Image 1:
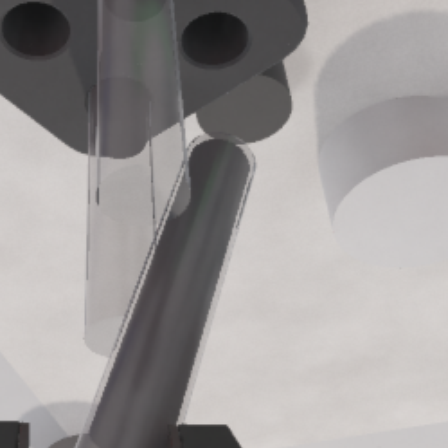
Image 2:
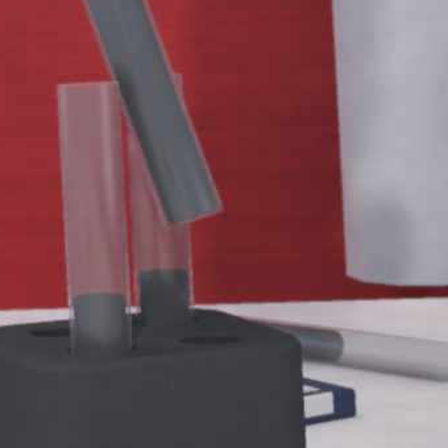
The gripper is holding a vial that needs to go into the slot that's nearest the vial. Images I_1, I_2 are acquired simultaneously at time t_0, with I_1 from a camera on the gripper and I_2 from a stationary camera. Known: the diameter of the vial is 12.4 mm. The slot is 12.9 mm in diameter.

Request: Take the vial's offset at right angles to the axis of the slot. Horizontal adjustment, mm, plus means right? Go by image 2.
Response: 2.1 mm
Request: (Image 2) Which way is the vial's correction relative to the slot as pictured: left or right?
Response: Right
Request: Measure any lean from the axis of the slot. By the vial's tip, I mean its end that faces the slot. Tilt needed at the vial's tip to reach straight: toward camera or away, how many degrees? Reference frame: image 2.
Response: Away, 7°
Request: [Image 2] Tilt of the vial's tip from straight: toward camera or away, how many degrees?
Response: Toward, 7°
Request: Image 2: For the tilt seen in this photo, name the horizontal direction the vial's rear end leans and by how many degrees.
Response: Left, 17°
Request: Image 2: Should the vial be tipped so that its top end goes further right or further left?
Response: right
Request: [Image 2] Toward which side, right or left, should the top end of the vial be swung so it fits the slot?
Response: right
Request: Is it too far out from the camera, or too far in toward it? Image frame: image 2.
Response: Too far in toward the camera, 4.8 mm.
